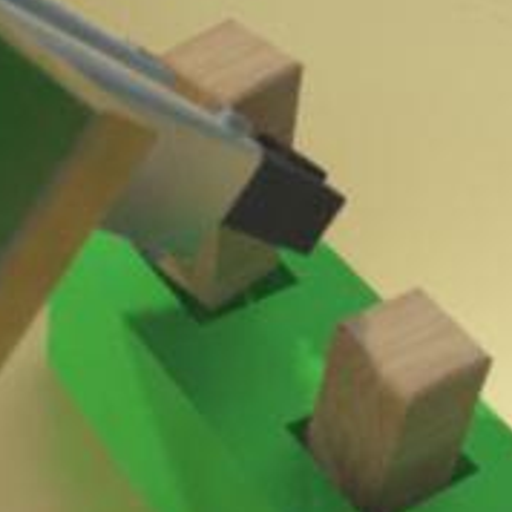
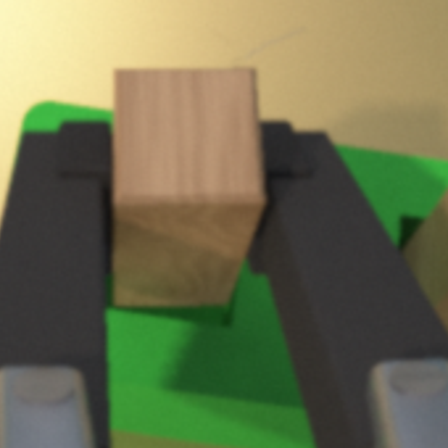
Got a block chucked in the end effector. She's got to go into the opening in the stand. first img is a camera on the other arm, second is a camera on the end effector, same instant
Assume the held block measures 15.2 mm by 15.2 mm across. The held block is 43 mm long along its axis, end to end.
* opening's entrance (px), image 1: [216, 264]
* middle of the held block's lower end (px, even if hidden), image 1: [212, 264]
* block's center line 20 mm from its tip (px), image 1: [219, 174]
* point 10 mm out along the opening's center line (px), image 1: [222, 220]
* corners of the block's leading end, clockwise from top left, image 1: [153, 261], [213, 223], [271, 267], [211, 308]
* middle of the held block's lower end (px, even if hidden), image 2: [169, 253]
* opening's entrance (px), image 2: [168, 247]
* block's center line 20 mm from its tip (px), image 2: [176, 205]
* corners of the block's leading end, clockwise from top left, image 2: [118, 206], [217, 205], [221, 300], [119, 302]
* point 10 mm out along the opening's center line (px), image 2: [173, 222]
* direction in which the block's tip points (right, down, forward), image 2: [0.01, 0.43, 0.90]
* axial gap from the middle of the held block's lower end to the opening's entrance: 0.6 mm
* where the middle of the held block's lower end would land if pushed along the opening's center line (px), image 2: [168, 254]
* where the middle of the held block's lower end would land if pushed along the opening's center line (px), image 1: [211, 266]
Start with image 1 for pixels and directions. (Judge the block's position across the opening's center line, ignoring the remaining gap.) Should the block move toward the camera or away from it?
away
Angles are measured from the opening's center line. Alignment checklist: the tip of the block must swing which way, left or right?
left
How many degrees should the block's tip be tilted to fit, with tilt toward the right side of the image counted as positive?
-2°
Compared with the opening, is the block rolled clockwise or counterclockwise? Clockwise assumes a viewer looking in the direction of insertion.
counterclockwise
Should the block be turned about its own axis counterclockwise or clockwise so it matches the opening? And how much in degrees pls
10° clockwise
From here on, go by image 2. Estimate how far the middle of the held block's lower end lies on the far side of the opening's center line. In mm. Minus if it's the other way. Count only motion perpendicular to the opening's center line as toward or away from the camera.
-1.0
